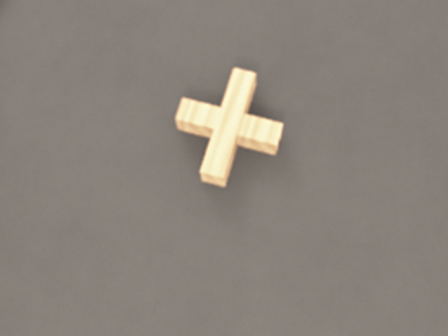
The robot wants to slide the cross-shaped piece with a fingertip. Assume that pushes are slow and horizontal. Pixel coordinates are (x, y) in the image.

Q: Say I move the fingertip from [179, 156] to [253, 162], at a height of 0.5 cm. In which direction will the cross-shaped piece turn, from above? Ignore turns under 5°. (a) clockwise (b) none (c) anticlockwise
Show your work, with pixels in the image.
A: In the image, it goes mostly right.
The center of mass is at [229, 126].
The push's line passes below the center of mass.
Pushing right, below the center of mass, turns it counterclockwise.
Answer: c
